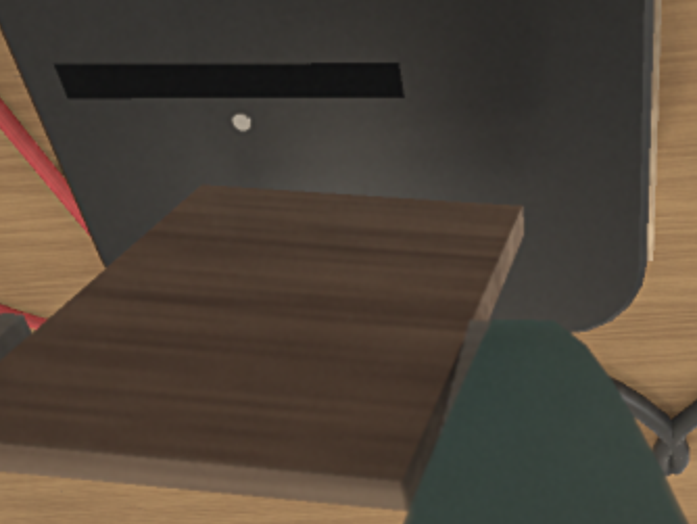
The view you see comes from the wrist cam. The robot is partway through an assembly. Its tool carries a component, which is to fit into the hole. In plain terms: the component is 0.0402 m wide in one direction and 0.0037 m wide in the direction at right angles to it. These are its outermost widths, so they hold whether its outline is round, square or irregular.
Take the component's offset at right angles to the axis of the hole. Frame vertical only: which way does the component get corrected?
Toward the top
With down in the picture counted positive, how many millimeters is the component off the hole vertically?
13.4 mm
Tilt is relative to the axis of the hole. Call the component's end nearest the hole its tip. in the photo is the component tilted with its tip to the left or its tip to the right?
right
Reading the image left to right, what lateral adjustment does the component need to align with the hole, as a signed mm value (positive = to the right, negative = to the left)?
-14.6 mm
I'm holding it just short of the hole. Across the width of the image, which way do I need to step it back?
To the left.
